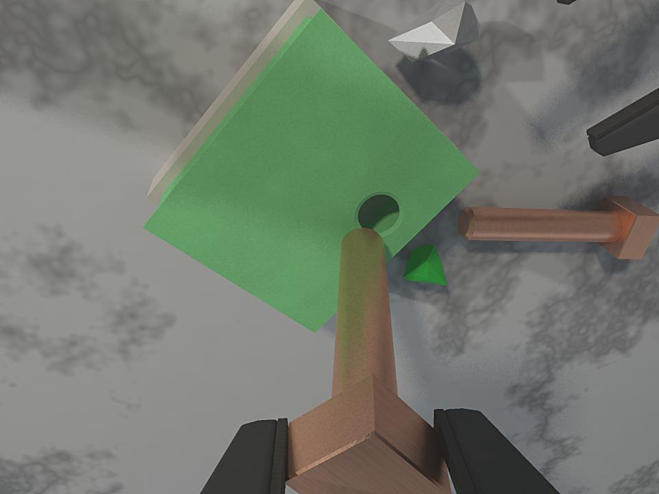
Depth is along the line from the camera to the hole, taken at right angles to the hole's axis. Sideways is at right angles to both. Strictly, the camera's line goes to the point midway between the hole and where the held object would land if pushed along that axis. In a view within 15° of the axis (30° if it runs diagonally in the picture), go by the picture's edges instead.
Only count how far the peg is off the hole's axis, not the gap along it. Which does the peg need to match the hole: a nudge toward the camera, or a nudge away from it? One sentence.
It needs a nudge toward the camera.
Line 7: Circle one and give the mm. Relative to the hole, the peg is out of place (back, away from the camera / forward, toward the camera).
Back, away from the camera, 4.1 mm
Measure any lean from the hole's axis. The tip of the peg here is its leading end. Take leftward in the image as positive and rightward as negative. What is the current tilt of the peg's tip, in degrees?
-11.8°
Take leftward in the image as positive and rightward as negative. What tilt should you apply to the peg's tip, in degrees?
11.8°
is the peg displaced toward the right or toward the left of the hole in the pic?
toward the left
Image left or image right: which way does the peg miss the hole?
Image left
